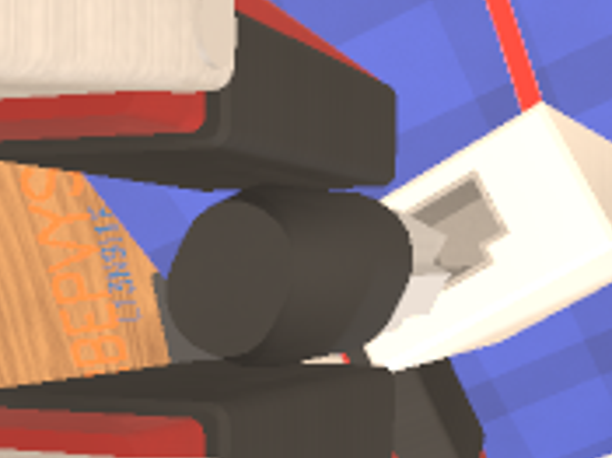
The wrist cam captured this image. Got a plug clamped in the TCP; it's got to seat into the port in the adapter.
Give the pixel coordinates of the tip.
(398, 269)
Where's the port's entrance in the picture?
(443, 229)
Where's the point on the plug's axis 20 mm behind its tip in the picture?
(325, 273)
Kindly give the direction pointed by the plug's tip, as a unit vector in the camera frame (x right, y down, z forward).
[0.41, -0.05, 0.91]
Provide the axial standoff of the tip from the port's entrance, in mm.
16
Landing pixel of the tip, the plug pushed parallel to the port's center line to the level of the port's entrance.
(439, 268)
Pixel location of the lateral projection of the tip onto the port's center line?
(402, 226)
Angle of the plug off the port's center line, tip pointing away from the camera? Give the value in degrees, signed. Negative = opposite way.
-1.3
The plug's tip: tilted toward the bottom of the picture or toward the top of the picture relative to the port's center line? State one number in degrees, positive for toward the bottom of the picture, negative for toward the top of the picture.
-0.7
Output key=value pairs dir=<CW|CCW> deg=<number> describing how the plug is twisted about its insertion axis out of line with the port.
dir=CCW deg=32.6
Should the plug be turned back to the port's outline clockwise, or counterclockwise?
clockwise
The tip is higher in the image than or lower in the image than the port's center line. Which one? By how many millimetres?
5 mm lower
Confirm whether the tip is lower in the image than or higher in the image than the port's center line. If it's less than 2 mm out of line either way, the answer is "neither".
lower
